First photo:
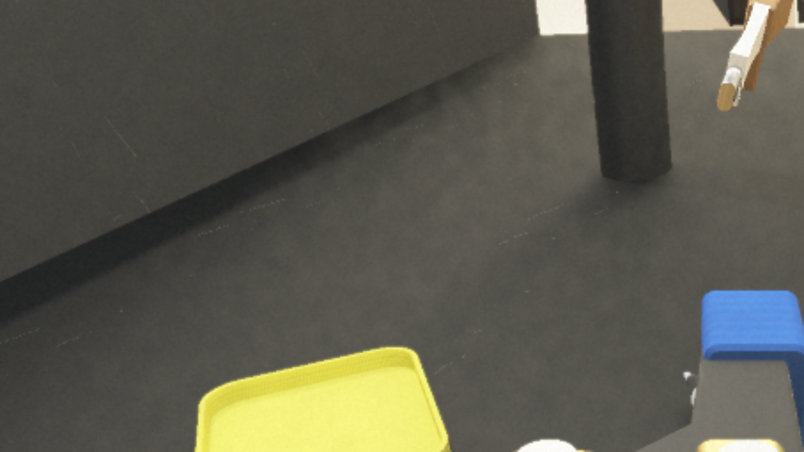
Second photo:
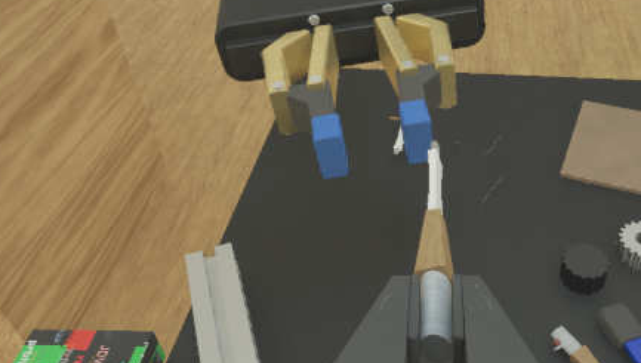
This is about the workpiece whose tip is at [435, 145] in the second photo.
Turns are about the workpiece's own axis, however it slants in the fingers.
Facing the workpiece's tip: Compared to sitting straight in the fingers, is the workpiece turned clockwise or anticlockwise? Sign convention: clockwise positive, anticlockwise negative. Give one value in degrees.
+16

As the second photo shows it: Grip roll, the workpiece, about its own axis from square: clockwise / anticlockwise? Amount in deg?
16 degrees anticlockwise

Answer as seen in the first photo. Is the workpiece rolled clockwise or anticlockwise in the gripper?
Clockwise
